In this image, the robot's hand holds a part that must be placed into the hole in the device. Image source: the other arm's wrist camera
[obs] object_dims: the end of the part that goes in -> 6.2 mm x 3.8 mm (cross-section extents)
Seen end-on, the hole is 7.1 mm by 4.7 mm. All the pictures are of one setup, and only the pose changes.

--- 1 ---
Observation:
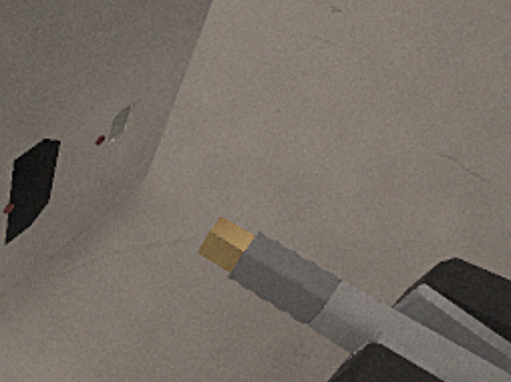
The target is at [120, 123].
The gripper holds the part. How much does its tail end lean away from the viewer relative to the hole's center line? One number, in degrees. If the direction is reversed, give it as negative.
+5
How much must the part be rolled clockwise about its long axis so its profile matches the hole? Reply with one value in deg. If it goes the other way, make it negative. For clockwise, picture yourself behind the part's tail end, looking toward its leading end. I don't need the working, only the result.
0
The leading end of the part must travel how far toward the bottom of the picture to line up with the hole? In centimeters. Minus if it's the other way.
-0.6
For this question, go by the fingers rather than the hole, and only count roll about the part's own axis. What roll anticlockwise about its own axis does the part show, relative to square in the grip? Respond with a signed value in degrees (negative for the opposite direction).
0
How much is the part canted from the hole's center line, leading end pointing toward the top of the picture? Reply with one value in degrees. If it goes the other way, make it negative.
-6
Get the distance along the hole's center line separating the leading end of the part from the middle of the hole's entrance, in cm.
2.4

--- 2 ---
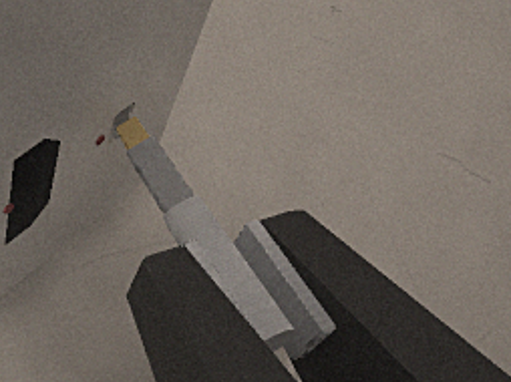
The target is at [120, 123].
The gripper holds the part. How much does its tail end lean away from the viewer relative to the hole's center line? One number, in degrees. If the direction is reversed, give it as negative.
-14
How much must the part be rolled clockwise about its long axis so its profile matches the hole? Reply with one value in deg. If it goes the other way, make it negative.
+28
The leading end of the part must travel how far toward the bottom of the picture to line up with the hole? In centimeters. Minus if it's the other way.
0.0
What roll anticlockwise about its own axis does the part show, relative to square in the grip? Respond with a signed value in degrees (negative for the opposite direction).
+28
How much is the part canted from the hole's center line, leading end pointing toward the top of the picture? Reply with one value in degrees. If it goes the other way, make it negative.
+17
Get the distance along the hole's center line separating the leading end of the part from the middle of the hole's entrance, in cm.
0.2

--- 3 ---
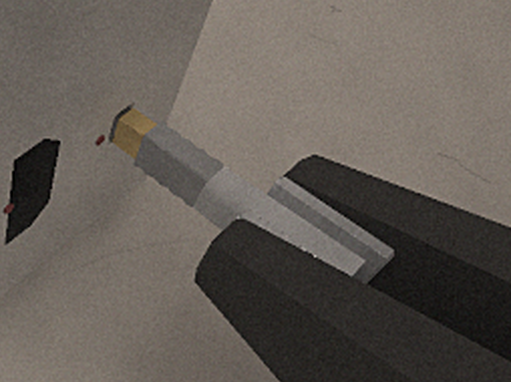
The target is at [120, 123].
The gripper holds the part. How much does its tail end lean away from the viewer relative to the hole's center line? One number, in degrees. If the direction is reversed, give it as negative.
0
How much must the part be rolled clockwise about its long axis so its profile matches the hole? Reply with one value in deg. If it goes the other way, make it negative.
0
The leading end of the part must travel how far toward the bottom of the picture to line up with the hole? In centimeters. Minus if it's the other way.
0.0
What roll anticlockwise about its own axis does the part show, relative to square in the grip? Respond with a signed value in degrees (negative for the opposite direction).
0
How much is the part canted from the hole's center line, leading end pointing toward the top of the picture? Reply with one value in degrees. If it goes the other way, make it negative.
0
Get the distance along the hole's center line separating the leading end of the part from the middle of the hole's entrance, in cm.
0.0

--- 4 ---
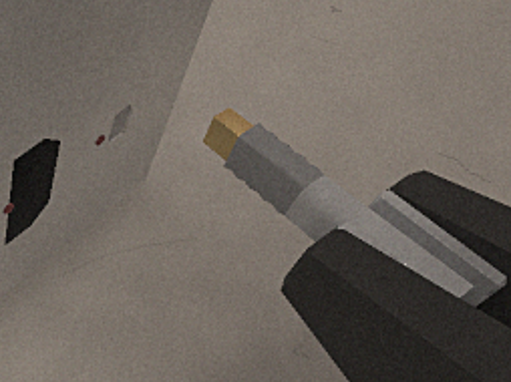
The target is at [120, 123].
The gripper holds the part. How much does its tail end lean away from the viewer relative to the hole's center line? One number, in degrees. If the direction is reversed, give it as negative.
-5
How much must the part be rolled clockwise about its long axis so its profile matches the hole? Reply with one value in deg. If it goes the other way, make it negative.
0
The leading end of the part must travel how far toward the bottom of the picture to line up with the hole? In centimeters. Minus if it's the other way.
+0.9
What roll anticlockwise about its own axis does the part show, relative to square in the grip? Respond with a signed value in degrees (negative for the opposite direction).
0
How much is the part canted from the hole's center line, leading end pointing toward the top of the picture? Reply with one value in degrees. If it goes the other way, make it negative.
+5
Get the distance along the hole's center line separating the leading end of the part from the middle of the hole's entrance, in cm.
1.2

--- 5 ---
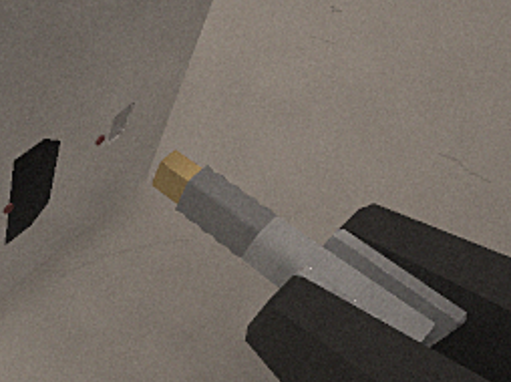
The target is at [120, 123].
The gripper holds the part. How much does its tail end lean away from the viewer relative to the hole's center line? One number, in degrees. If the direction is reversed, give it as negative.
0
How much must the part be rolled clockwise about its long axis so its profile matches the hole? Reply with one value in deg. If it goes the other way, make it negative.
0
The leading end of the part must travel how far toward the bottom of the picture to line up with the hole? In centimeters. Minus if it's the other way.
-0.2
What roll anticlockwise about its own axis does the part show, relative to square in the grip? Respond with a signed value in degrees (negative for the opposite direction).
0
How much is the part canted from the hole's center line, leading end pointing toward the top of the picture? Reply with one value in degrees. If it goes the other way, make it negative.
0
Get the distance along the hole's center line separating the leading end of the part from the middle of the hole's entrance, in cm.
1.1

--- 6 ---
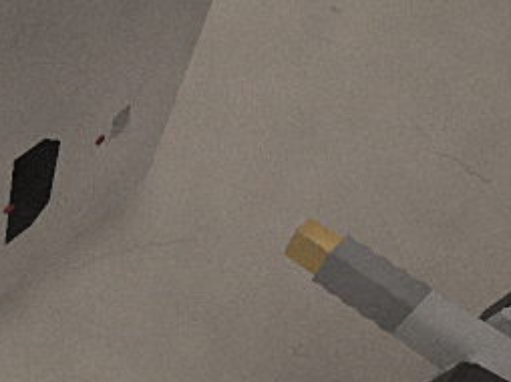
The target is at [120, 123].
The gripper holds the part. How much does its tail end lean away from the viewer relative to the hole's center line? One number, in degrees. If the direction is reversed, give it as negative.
-4
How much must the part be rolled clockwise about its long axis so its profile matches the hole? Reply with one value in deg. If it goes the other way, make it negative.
0
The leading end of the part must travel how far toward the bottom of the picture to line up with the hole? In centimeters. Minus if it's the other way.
+0.2
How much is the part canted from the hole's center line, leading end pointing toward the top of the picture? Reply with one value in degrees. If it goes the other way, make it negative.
-2
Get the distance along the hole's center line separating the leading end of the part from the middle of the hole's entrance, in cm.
3.3

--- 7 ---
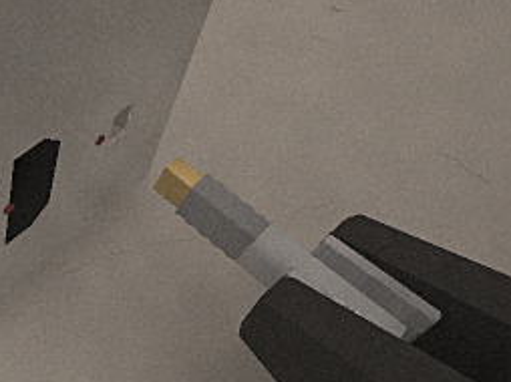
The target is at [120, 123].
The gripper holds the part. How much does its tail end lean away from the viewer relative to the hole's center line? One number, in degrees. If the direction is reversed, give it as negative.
+5
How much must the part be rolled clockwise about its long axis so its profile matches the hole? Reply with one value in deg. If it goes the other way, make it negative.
-3
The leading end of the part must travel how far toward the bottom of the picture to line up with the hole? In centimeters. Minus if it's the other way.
-0.2
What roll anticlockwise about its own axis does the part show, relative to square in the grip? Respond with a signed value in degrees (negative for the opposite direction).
0
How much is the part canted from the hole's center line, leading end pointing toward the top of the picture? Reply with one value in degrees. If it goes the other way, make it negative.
+3
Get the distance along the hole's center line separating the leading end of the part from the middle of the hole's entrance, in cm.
1.0

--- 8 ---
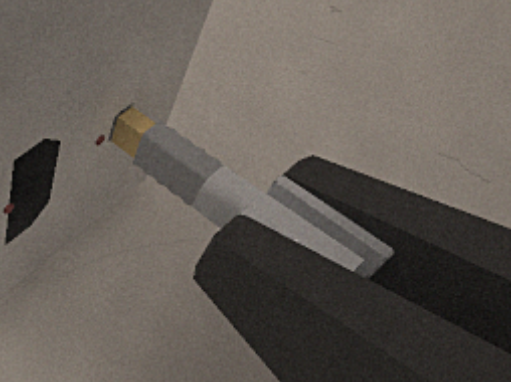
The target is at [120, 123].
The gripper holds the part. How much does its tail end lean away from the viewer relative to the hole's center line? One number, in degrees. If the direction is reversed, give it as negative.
0
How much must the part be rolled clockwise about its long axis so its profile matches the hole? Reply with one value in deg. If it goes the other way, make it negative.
0
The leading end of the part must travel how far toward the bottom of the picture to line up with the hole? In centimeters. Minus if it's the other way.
0.0
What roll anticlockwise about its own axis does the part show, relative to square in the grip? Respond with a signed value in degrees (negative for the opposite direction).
+3
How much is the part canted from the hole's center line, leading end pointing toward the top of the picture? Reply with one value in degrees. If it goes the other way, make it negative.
0
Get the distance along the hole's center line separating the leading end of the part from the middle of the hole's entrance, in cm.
0.0
